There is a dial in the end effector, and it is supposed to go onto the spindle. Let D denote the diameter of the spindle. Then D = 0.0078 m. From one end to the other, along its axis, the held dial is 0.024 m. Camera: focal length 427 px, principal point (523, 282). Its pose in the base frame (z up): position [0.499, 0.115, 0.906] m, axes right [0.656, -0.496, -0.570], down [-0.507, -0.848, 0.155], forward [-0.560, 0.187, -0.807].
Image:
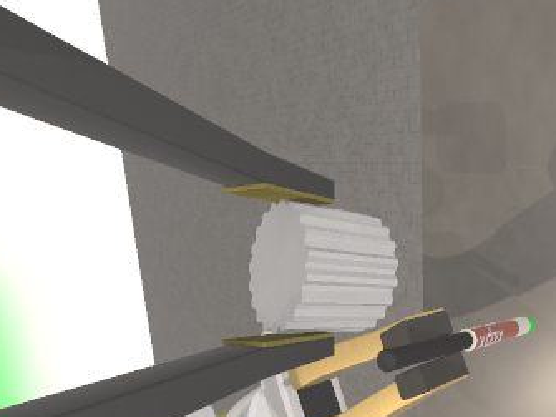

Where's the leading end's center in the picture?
(363, 273)
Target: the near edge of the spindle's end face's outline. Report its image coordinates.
(393, 360)
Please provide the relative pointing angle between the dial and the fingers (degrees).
18
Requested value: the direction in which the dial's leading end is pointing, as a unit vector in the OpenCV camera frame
[0.61, 0.06, 0.79]
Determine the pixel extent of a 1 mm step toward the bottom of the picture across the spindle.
3.1
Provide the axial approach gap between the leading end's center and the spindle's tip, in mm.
15.3
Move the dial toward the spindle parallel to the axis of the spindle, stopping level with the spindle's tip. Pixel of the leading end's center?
(396, 274)
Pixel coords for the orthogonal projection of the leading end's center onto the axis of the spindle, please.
(350, 370)
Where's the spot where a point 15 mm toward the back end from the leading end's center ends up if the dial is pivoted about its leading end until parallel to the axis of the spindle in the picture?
(322, 271)
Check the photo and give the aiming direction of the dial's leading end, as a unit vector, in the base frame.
[-0.07, -0.20, -0.98]
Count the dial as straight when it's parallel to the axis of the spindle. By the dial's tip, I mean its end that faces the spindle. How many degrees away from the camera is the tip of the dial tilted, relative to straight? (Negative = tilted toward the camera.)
-17°
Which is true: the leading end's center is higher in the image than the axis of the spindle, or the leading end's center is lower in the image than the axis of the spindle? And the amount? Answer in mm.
27.5 mm higher
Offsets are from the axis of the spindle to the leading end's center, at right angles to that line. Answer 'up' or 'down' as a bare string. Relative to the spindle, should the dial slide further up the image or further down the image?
down
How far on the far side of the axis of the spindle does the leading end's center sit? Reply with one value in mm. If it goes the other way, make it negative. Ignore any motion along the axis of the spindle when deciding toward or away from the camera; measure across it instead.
-8.0
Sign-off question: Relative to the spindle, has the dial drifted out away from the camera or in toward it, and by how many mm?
In toward the camera, 8.0 mm
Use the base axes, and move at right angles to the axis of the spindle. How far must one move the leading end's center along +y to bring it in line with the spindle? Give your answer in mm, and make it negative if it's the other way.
-21.6
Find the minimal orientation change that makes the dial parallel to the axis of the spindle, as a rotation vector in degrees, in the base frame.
[11, 13, -3]
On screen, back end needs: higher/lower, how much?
Lower, 5°
